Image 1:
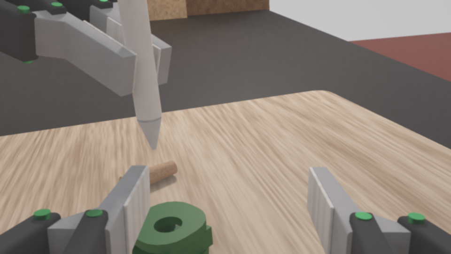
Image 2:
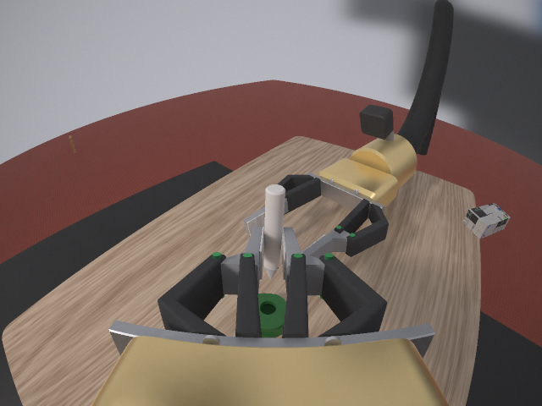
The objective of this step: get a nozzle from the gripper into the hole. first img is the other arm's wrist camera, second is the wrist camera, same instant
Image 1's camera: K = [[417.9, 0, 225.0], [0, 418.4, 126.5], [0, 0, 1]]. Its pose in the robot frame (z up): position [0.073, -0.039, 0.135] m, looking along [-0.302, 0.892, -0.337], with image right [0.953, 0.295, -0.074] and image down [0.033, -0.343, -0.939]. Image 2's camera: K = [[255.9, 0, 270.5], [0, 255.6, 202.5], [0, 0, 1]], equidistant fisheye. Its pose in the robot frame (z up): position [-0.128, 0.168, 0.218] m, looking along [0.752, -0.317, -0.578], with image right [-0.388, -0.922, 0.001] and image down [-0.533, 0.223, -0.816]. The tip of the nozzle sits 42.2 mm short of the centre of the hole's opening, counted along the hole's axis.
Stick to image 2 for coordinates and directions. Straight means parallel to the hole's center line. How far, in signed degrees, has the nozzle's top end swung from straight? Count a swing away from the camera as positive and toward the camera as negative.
+2.0°
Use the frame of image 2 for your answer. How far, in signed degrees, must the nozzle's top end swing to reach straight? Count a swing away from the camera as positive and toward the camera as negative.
-2.0°
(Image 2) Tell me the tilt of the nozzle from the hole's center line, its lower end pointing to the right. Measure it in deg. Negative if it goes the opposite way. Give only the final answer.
-1.9
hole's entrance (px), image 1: (168, 224)
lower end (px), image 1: (154, 148)
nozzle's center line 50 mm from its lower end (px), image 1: (138, 40)
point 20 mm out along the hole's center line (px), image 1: (163, 188)
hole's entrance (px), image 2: (268, 307)
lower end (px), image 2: (270, 278)
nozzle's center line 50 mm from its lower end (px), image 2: (273, 227)
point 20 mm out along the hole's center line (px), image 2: (267, 295)
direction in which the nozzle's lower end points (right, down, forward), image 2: [-0.03, 0.84, 0.55]
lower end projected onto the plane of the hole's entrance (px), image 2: (270, 307)
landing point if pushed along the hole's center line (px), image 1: (165, 227)
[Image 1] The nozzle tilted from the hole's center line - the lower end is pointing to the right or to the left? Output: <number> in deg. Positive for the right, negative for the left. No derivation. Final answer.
0.3
